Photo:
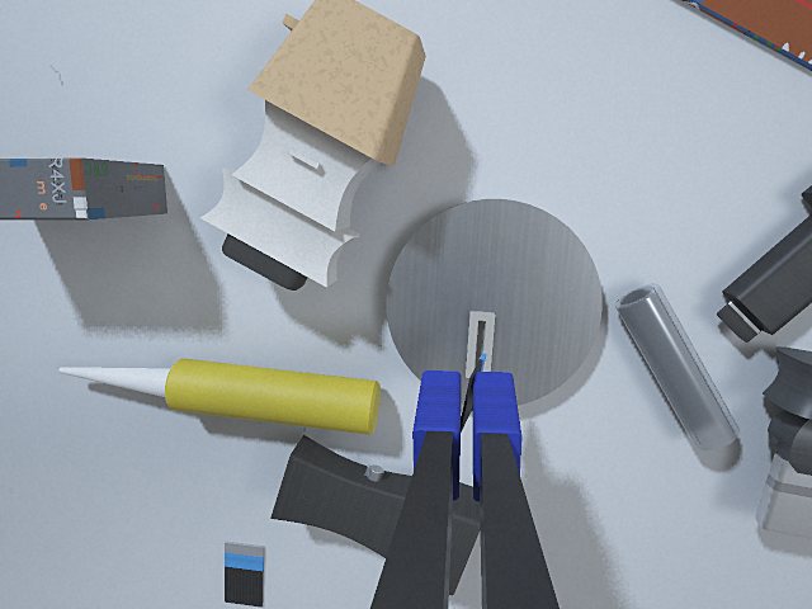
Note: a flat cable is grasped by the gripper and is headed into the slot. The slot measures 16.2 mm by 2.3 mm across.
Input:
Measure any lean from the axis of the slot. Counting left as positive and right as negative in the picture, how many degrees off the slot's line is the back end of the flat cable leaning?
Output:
10°
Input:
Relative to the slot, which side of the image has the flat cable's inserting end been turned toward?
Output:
Right
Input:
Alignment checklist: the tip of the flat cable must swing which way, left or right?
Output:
left
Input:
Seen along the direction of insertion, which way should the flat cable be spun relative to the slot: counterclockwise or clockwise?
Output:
It should be spun counterclockwise.
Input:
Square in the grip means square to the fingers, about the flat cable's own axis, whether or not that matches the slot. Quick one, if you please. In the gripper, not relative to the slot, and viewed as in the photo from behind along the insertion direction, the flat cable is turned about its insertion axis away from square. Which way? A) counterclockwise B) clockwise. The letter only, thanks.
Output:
B
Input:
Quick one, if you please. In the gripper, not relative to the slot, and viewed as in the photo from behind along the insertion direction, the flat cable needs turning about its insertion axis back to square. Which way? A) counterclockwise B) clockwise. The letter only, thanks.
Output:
A
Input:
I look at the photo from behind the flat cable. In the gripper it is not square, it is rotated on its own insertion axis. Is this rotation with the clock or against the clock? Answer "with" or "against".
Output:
with
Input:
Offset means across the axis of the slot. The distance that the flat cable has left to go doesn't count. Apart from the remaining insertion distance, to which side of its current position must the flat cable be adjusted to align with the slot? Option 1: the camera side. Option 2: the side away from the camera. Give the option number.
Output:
1
